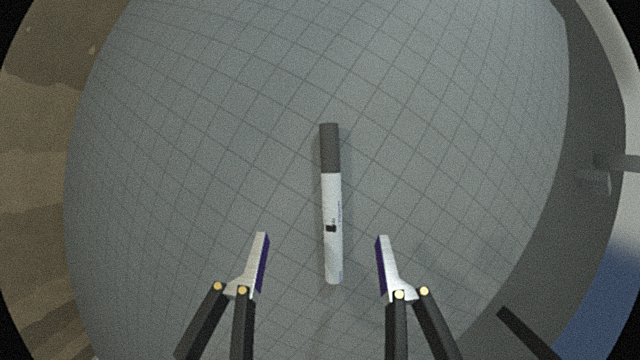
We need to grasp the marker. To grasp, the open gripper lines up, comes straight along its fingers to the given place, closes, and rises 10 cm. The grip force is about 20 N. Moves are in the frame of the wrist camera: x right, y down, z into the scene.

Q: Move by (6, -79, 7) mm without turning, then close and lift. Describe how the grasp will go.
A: The fingers miss it, and close on air.
